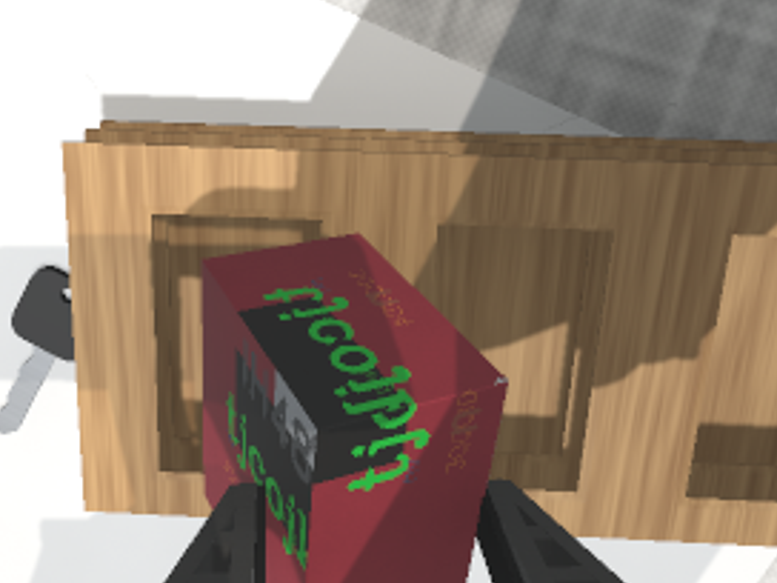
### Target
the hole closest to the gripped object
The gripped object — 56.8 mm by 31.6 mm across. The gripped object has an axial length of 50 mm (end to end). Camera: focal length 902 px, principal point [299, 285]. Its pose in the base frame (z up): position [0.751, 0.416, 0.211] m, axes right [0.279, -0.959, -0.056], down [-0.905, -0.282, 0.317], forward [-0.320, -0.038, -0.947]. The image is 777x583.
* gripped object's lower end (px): [277, 368]
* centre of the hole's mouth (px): [235, 353]
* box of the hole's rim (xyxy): [150, 214, 322, 481]
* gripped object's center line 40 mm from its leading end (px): [368, 503]
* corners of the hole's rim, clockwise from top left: [150, 214], [322, 220], [313, 481], [158, 473]
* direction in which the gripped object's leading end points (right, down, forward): [-0.40, -0.49, 0.77]
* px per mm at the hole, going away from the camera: 4.2
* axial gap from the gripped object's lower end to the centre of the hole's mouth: 13.3 mm
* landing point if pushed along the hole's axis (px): [281, 343]
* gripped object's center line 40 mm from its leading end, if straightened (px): [256, 470]
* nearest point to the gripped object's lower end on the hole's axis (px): [227, 379]

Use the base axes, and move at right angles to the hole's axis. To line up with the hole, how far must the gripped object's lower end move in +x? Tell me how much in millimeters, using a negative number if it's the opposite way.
-5.3

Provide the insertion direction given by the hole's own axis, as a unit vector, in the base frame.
[0.00, 0.00, -1.00]

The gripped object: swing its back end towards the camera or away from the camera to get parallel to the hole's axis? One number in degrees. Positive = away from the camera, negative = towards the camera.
-7

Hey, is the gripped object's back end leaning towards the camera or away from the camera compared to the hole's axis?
away

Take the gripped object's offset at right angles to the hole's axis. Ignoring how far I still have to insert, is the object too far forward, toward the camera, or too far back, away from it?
It's too far forward.

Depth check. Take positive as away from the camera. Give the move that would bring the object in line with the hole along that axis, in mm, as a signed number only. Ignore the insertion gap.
+5.0

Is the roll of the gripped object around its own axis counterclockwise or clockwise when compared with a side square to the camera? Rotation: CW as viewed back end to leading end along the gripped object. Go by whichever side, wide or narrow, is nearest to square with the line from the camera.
clockwise

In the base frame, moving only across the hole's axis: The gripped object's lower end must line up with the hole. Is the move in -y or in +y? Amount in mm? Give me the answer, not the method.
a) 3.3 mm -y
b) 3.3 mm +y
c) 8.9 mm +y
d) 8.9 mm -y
c

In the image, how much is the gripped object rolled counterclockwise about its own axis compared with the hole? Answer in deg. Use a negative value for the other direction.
1

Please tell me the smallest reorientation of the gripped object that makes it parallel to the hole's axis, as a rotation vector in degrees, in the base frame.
[-30, 5, 0]

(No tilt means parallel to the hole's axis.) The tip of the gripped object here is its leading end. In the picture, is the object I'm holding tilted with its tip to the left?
Yes

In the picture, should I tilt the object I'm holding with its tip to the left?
No
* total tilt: 30 degrees
